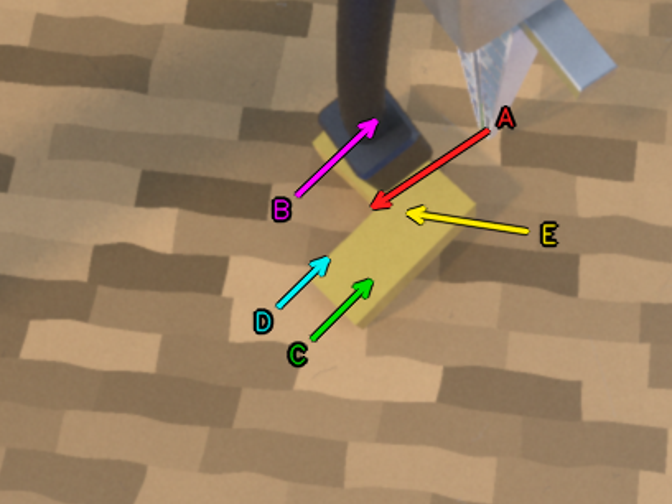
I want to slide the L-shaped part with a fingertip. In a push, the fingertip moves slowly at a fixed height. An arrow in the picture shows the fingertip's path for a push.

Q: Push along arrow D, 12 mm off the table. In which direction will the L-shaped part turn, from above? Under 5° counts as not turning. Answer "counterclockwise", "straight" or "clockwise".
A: straight
